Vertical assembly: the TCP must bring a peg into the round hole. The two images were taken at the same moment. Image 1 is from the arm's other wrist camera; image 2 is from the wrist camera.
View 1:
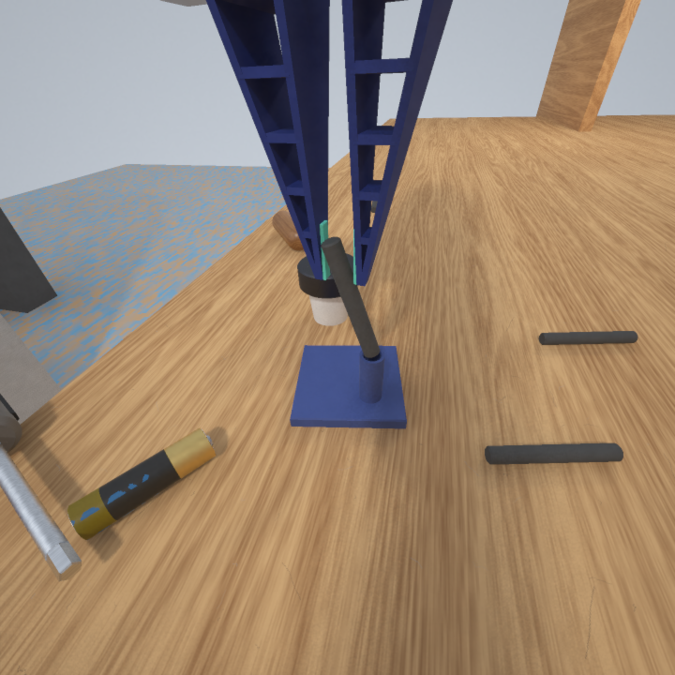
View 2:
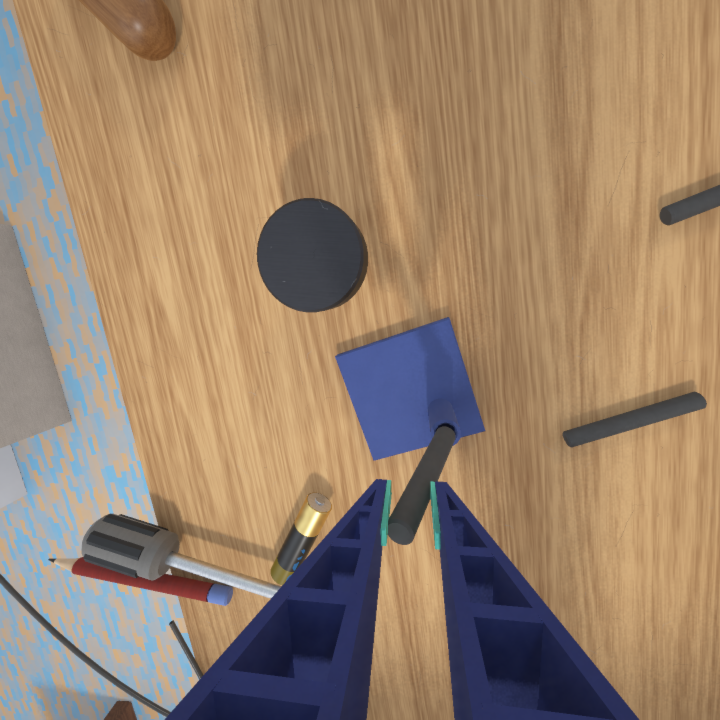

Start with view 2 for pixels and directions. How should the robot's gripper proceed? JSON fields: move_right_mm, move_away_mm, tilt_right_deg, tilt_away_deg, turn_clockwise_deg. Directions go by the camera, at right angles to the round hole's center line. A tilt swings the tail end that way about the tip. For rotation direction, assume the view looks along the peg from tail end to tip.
{"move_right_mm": 0.0, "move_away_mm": 0.0, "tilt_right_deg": 18, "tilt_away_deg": -1, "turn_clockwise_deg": 0}
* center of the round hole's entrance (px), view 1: [372, 354]
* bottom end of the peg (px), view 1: [372, 352]
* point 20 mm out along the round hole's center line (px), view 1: [373, 318]
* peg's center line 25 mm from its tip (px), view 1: [355, 307]
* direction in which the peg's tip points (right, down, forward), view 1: [0.33, 0.76, 0.56]
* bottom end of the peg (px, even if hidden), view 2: [445, 434]
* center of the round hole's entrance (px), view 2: [445, 433]
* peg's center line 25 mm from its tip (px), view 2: [429, 470]
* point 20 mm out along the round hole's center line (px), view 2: [451, 457]
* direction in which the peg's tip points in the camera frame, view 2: [0.43, -0.26, 0.86]
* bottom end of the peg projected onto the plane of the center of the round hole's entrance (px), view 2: [445, 433]
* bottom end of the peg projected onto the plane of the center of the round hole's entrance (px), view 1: [372, 354]
